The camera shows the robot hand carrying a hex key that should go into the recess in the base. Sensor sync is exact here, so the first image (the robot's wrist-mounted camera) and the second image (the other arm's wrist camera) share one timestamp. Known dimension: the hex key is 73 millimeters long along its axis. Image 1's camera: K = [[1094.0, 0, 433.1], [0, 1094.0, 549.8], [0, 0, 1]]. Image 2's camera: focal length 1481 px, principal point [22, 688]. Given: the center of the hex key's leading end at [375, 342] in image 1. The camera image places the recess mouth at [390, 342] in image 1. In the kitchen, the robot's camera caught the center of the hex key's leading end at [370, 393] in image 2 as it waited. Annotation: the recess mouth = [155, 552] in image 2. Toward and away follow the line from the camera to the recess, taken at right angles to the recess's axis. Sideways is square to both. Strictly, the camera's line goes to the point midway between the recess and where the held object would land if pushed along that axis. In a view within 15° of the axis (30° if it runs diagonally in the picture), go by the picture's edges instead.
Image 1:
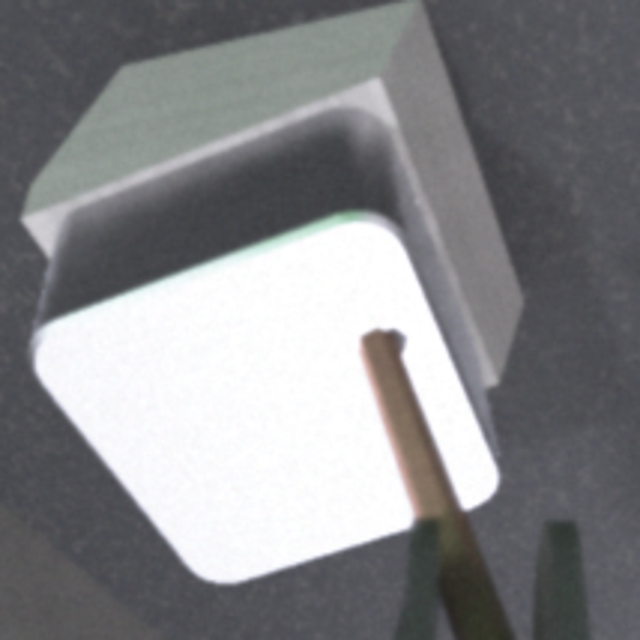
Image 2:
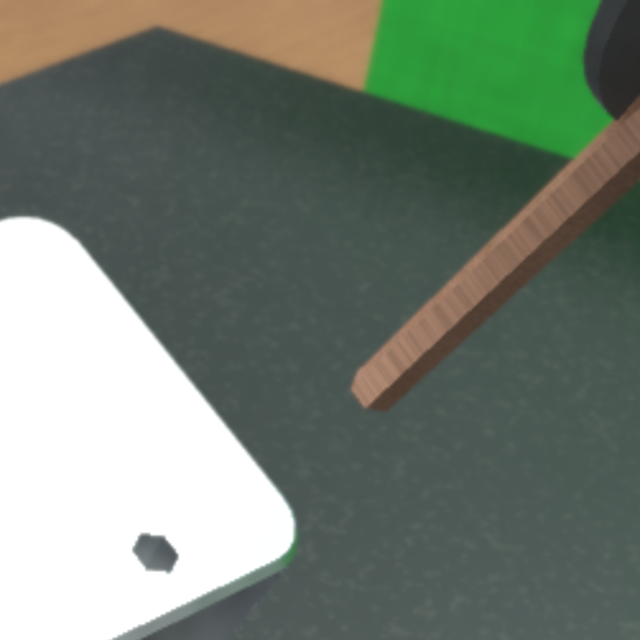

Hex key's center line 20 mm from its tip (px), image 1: [410, 436]
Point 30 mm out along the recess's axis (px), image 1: [408, 475]
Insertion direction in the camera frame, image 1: [-0.11, -0.73, 0.68]
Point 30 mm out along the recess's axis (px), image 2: [261, 387]
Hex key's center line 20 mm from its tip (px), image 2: [485, 284]
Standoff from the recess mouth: 24.3 mm
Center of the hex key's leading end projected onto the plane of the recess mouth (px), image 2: [276, 520]
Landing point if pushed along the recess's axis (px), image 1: [363, 239]
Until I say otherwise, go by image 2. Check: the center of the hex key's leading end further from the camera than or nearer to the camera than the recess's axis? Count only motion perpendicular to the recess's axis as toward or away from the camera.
Further
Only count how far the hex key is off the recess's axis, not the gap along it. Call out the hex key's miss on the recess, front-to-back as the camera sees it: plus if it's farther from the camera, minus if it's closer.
+15.6 mm
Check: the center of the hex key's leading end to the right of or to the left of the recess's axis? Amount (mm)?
9.8 mm right
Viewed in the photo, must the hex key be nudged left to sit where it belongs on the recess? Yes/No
Yes
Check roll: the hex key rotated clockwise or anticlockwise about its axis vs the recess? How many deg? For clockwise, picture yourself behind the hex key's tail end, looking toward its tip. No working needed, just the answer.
2 degrees anticlockwise
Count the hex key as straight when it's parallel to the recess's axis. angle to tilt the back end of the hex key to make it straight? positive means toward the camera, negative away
-3°
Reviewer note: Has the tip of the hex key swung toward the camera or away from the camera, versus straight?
The tip has swung 3° away from the camera.
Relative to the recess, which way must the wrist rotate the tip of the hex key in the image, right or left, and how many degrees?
Right, 8 degrees
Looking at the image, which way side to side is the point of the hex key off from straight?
Left
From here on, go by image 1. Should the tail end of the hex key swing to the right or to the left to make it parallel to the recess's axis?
Left
